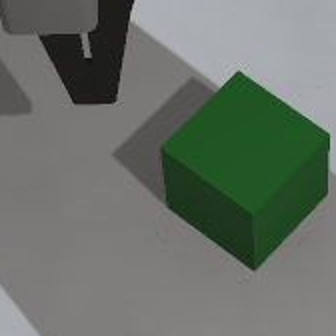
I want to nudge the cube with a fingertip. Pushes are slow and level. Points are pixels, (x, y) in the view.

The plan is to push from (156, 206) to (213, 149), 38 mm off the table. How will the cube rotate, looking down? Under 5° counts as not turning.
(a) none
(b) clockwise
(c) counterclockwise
b
